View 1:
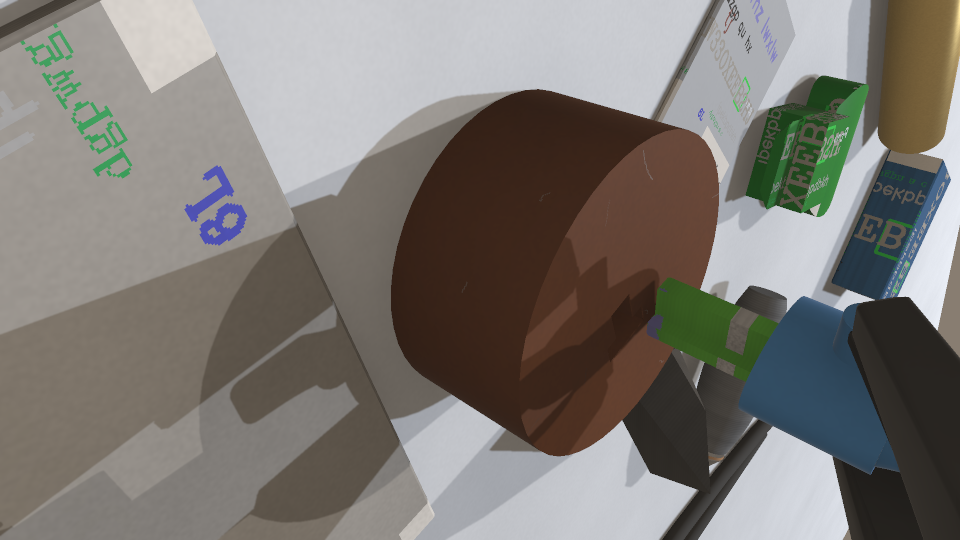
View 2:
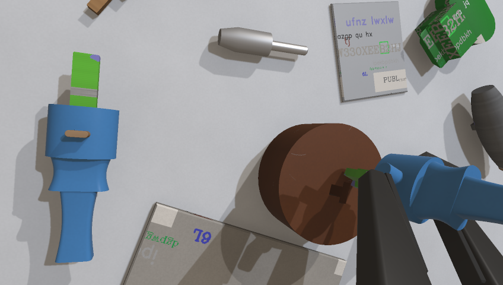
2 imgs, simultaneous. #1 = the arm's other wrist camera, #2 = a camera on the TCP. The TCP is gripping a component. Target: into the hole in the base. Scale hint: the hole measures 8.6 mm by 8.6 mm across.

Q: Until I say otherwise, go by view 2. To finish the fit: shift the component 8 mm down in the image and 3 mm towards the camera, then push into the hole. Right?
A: No. Swing the component's rear end 3° towards the camera, pivoting on its tip. Roll it 12° counterclockwise, as seen from its rear end. Then make that move, and slide it straight in.
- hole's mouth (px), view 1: (624, 323)
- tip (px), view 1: (660, 301)
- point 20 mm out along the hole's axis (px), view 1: (758, 387)
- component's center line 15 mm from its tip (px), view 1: (758, 345)
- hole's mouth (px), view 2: (339, 191)
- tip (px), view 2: (351, 175)
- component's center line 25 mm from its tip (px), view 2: (404, 185)
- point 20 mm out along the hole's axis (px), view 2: (374, 203)
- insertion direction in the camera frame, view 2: [-0.32, -0.04, 0.95]
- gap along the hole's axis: 1 mm
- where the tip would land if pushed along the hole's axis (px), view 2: (350, 174)
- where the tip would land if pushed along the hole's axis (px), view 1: (654, 298)
